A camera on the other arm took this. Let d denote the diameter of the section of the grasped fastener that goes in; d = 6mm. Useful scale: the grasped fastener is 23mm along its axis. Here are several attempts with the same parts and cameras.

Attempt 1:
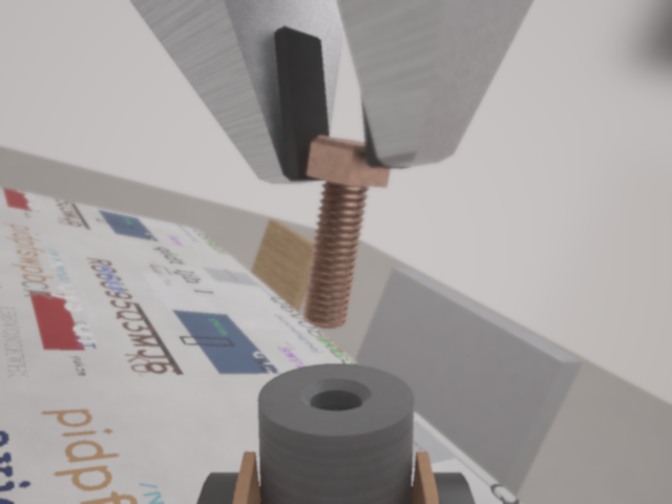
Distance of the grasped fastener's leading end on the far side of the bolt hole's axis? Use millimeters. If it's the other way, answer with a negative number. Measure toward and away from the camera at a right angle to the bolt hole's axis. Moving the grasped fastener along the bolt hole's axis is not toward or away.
-2
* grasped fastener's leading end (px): (324, 319)
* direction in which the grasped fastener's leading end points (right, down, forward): [-0.15, 0.94, 0.29]

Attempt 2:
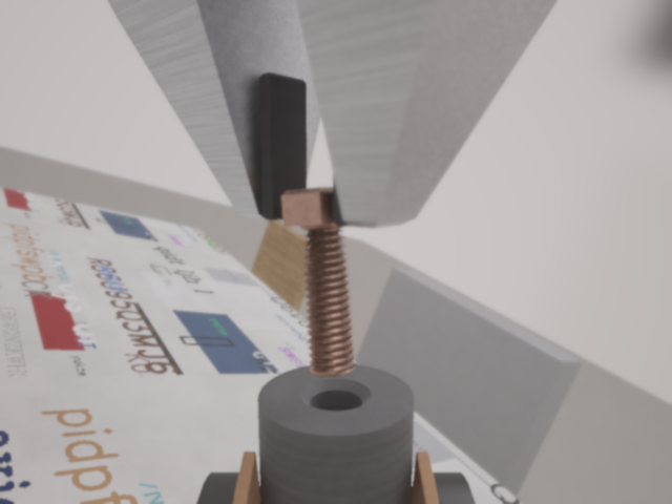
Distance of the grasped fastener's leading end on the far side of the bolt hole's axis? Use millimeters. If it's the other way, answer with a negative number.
-4
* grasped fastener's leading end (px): (332, 370)
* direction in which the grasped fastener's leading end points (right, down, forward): [0.06, 1.00, 0.06]

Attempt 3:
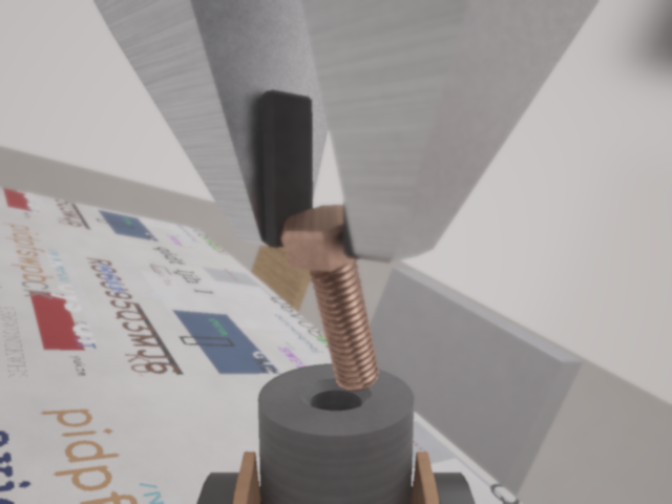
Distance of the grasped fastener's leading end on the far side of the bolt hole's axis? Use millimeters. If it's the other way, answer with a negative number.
-2
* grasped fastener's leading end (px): (357, 376)
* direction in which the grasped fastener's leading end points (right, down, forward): [0.19, 0.90, 0.40]

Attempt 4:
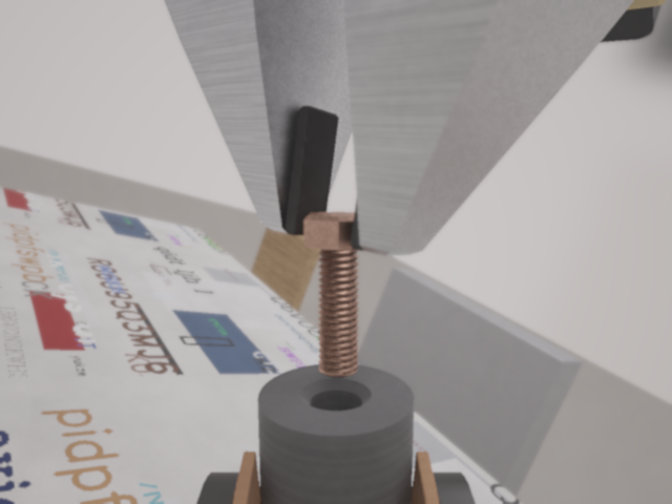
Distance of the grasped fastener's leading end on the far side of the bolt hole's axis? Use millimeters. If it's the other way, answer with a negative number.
4
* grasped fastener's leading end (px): (338, 369)
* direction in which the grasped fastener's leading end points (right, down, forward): [0.00, 0.99, 0.16]

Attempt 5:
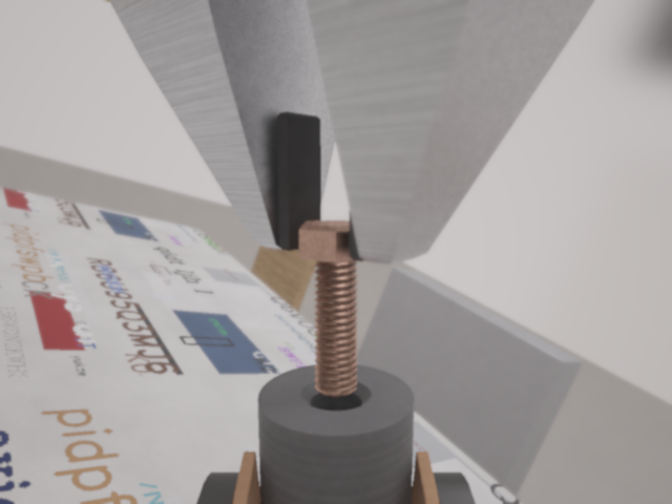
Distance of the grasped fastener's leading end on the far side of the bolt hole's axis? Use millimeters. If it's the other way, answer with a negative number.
0
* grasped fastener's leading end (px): (335, 387)
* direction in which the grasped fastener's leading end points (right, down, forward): [0.00, 0.99, 0.16]

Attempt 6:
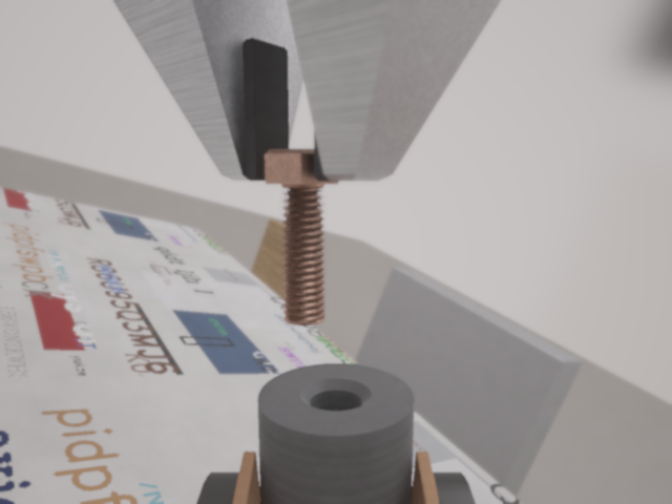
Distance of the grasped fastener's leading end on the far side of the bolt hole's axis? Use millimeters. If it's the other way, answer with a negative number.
2
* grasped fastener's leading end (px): (304, 319)
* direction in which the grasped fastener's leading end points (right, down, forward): [0.00, 0.99, 0.16]

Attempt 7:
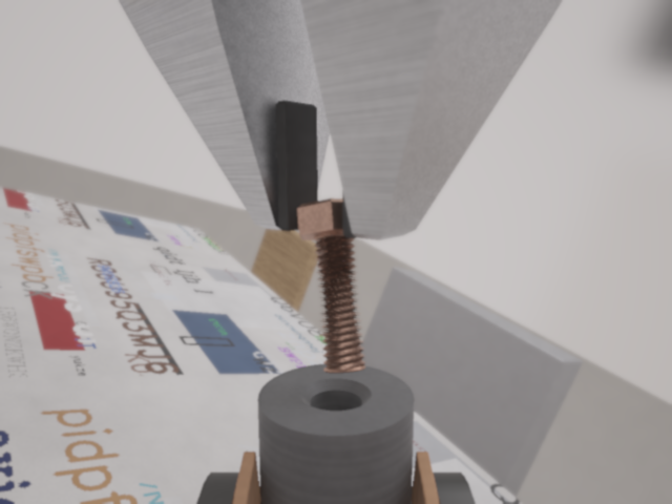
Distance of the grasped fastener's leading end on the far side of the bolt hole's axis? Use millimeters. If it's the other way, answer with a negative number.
-1
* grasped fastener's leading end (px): (344, 369)
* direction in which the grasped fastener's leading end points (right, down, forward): [0.08, 0.99, -0.11]

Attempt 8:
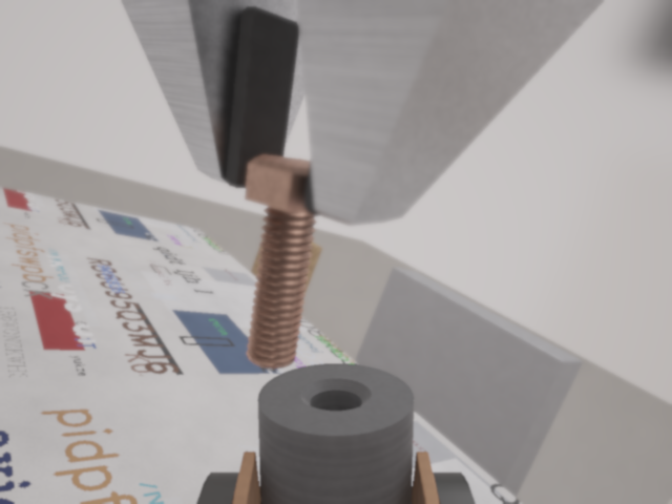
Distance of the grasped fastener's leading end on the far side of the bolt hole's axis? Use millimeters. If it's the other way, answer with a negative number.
-8
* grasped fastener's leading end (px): (271, 356)
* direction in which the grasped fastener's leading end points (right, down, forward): [-0.16, 0.95, 0.27]
